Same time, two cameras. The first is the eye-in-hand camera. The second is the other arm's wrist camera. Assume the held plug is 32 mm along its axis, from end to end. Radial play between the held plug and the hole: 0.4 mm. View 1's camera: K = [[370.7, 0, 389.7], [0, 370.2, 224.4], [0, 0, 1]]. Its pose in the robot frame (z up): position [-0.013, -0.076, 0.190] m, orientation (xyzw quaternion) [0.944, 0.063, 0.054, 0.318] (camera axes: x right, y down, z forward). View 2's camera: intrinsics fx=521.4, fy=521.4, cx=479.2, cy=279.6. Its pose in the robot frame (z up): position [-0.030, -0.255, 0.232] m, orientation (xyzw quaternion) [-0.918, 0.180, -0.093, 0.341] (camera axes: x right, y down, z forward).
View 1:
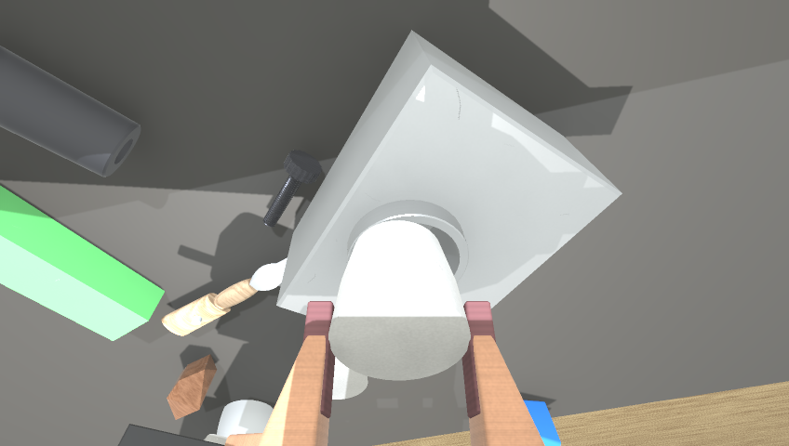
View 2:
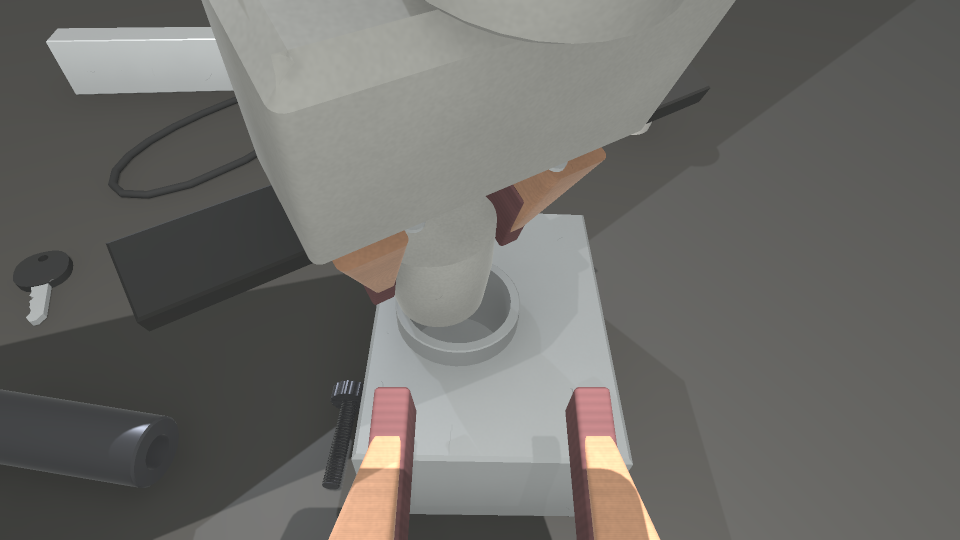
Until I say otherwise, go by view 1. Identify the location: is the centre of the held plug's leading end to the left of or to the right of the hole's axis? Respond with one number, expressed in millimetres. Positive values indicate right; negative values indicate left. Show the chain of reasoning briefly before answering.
Leading end at (397, 255), hole at (408, 264)
Gap along the axis ≈ 1.0 mm
Pushed straight in, it lands at (397, 253)
Its miss has a component of 9.7 px left
Scale that way ≈ 3.09 px/mm
Offset = 9.7 / 3.09 = 3.1 mm
Answer: -3.1

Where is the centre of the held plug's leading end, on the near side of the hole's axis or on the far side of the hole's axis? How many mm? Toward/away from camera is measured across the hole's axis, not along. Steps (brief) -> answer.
View 1: leading end at (397, 255), hole at (408, 264)
View 2: leading end at (440, 291), hole at (458, 299)
Let g be the gap along the axis, d the offset away from view 1's camera, and s the offset to the right in view 1
s ≈ -3.1 mm
In view 1 it looks -3.2 mm out along the axis: 0.7 g + 0.72 d + 0.01 s = -3.2
In view 2 it looks 2.4 mm out along the axis: 0.63 g - 0.61 d + 0.48 s = 2.4
Solving: g = 1.0 mm, d = -5.4 mm
Answer: near side, 5.4 mm

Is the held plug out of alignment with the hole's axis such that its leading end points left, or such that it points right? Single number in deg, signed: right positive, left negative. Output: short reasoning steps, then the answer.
Leading end at (397, 255)
30 mm back along its center line: (399, 335)
If it were straight, that would be at (406, 335)
The difference has a component of 7.2 px left
At about 3.95 px/mm, that's 7.2 / 3.95 = 1.8 mm
Its tail end leans asin(1.8 / 30) = 3° that way, so its leading end points right
Answer: 3

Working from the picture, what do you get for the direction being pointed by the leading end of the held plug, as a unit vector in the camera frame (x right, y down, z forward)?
[0.00, -0.61, 0.79]

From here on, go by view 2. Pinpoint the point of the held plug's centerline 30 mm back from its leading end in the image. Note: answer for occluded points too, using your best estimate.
(433, 224)

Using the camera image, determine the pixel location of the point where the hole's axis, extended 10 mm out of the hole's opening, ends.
(458, 278)

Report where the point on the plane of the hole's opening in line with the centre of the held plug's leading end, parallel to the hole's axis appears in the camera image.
(440, 293)

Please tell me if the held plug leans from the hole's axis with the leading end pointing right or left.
right

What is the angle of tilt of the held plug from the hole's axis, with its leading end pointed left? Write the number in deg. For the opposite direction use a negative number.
-3
